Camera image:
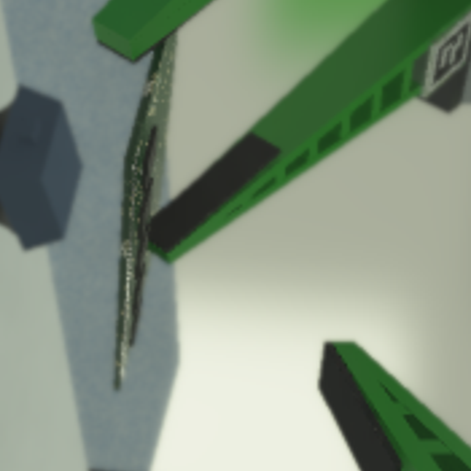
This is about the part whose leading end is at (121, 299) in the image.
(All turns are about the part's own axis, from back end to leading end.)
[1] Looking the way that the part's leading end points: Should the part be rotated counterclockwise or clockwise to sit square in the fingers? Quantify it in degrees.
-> 10.4° clockwise

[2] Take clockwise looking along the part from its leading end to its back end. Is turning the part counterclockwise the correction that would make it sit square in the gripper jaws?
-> yes
